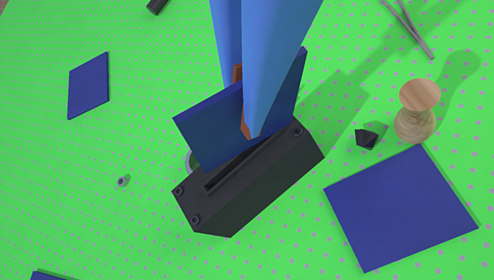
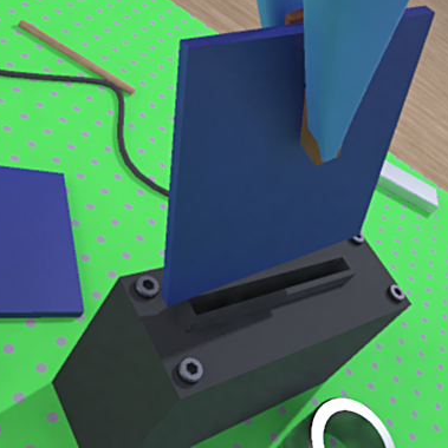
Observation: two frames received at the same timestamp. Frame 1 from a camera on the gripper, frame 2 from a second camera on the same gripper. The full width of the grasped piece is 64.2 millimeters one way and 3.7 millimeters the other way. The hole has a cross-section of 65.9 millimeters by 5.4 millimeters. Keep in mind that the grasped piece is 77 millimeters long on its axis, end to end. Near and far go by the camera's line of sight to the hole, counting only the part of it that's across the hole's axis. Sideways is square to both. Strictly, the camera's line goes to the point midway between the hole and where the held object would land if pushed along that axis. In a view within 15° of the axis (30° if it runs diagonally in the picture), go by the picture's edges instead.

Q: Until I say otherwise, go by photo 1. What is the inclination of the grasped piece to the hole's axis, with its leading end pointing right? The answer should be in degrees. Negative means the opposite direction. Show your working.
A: Leading end at (247, 145)
50 mm back along its center line: (244, 111)
If it were straight, that would be at (209, 114)
The difference has a component of 32.5 px right
At about 1.83 px/mm, that's 32.5 / 1.83 = 17.8 mm
Its tail end leans asin(17.8 / 50) = 21° that way, so its leading end points left
Answer: -21

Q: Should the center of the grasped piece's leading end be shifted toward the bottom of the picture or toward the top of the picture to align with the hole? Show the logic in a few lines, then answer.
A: Leading end at (247, 145), hole at (241, 157)
Gap along the axis ≈ 10.0 mm
Pushed straight in, it lands at (253, 150)
Its miss has a component of 5.6 px toward the top of the picture
Scale that way ≈ 1.41 px/mm
Offset = 5.6 / 1.41 = 4.0 mm
Answer: down

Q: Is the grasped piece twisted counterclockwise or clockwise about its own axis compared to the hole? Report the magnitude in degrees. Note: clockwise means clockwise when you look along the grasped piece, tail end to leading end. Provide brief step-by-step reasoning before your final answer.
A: Across its leading end, its midline runs from (204, 171) to (289, 121)
Matched to the hole, that would run from (206, 174) to (287, 118)
So it's rolled about 4° clockwise
Answer: 4° clockwise
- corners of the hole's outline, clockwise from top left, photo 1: (203, 186), (275, 122), (280, 128), (206, 192)
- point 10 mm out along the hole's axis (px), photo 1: (234, 153)
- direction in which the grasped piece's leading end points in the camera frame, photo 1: [0.03, 0.36, 0.93]
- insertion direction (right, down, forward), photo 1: [0.39, 0.33, 0.86]
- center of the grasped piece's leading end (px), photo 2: (269, 263)
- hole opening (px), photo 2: (278, 282)
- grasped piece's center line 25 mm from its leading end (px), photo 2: (283, 200)
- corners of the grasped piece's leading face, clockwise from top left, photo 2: (161, 296), (352, 227), (359, 235), (167, 307)
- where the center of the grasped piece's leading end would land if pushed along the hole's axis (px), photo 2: (252, 283)

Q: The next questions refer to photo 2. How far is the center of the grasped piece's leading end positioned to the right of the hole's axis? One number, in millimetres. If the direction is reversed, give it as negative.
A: -5.8

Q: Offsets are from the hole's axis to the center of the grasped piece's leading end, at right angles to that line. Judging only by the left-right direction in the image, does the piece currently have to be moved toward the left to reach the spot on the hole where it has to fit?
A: No
